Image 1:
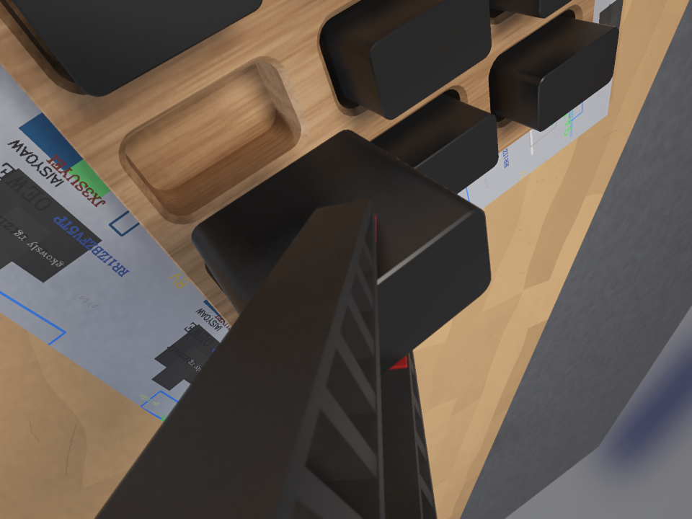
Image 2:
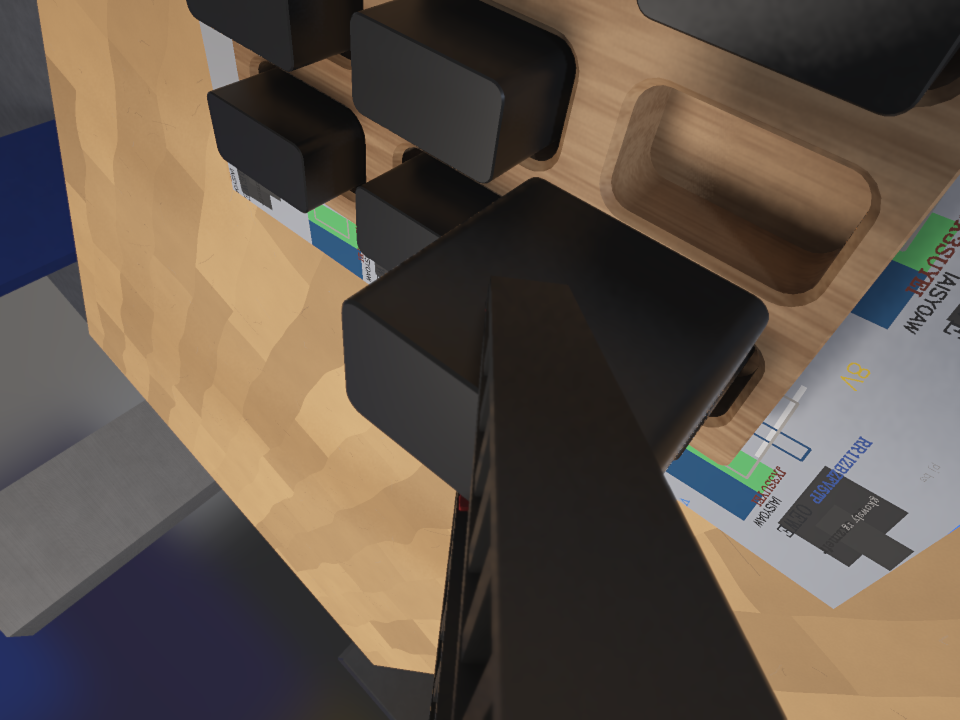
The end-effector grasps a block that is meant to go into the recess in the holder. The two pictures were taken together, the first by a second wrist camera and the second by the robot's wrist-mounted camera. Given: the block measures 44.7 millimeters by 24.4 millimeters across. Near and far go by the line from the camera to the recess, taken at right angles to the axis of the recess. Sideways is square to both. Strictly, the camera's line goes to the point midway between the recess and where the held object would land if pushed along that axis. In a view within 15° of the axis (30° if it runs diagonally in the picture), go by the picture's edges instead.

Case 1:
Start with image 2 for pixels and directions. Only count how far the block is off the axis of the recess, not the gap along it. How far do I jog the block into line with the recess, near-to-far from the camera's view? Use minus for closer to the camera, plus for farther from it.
+1.9 mm
